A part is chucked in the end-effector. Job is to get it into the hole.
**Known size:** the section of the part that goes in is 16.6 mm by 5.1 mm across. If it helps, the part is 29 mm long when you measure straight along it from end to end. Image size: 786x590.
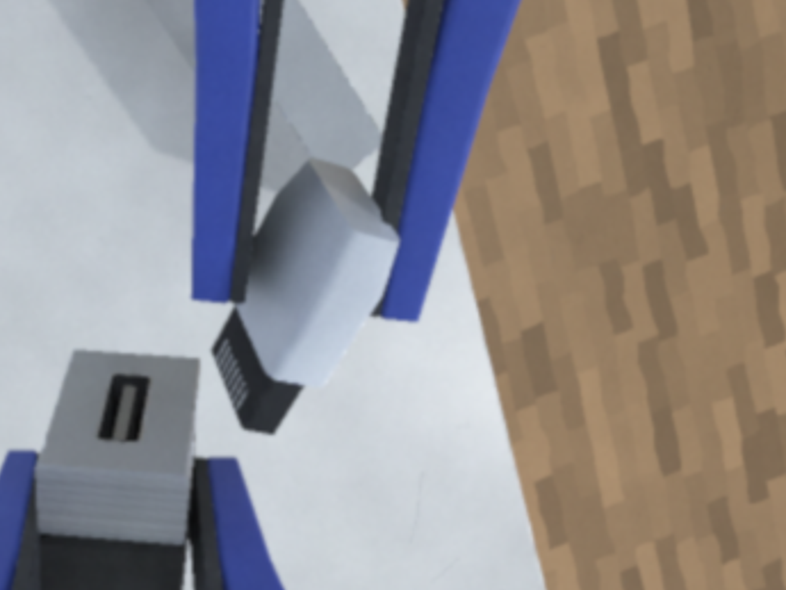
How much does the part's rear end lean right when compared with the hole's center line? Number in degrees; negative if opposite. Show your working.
Leading end at (241, 391)
20 mm back along its center line: (313, 265)
If it were straight, that would be at (254, 247)
The difference has a component of 59.8 px right
At about 8.41 px/mm, that's 59.8 / 8.41 = 7.1 mm
Its rear end leans asin(7.1 / 20) = 21° that way, so its leading end points left
=> 21
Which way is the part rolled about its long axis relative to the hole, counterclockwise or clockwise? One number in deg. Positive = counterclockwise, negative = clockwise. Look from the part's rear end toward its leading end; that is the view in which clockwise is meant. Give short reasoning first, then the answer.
Across its leading end, its midline runs from (224, 388) to (258, 394)
Matched to the hole, that would run from (223, 384) to (258, 398)
So it's rolled about 19° counterclockwise
=> 19
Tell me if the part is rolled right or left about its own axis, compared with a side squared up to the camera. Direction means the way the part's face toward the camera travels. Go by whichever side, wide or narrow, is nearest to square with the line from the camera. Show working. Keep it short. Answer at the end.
Across its leading end, its midline runs from (224, 388) to (258, 394)
Square to the camera, that would run from (224, 381) to (258, 401)
So it's rolled about 33° right
=> Right
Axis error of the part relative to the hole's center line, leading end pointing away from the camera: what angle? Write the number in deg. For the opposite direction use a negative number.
4
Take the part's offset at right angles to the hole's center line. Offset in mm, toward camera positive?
-1.5 mm
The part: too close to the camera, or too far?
Too far
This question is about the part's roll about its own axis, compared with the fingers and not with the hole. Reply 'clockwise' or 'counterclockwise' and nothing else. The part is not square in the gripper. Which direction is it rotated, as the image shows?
counterclockwise
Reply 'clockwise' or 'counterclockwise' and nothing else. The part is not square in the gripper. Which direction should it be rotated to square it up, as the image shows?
clockwise
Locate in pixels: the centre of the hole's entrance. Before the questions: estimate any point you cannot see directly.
(124, 406)
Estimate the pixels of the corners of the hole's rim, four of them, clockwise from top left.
(112, 373), (151, 376), (138, 443), (96, 439)
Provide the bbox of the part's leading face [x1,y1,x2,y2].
[208, 348, 276, 437]
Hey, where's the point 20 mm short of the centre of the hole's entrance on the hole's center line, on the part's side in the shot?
(127, 265)
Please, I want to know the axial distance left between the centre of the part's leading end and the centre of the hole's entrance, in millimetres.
2.4
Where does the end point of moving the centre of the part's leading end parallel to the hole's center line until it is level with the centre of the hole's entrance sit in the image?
(239, 406)
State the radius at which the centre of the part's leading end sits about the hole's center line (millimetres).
15.2
